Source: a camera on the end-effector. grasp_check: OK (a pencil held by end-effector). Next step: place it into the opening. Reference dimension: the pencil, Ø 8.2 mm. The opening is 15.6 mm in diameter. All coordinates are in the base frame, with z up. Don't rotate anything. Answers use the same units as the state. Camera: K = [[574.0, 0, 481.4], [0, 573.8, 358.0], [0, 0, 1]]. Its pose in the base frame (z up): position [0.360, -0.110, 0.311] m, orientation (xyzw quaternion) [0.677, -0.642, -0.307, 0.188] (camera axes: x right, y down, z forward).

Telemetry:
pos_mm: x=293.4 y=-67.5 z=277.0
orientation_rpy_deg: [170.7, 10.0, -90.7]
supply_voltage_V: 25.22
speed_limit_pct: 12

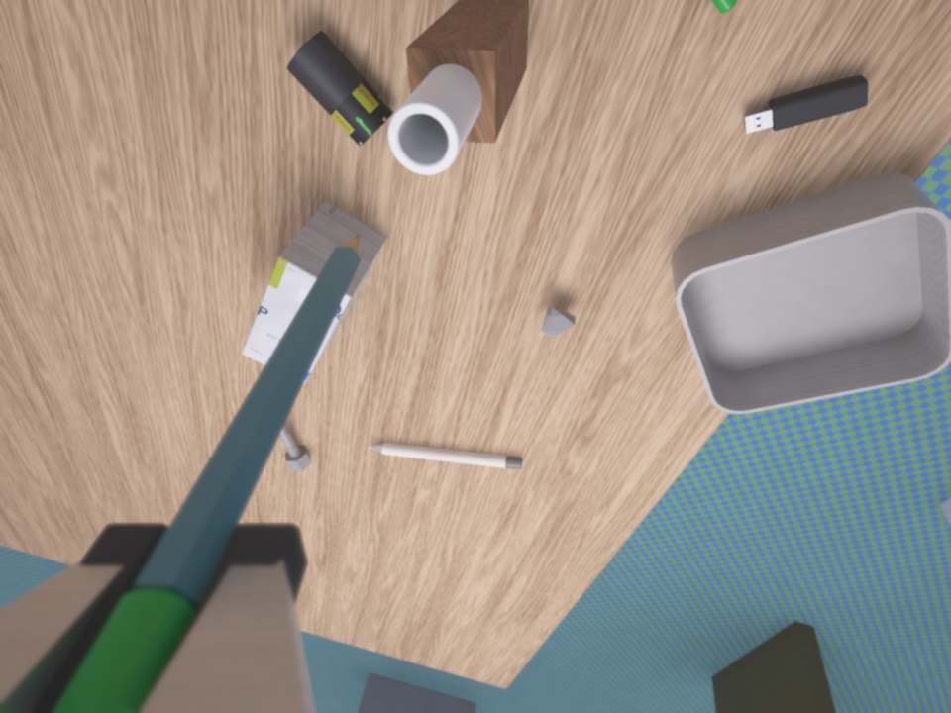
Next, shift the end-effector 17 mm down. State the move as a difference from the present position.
x=0.0 y=0.0 z=-17.0
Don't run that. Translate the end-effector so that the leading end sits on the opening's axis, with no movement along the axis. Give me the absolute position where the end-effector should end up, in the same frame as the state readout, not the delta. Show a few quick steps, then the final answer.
Now at x=293.4 y=-67.5 z=277.0
Move by x=16.9 y=-12.7 z=0.0
x: 293.4 + 16.9 = 310.3
y: -67.5 - 12.7 = -80.2
z: 277.0 + 0.0 = 277.0
Answer: x=310.3 y=-80.2 z=277.0
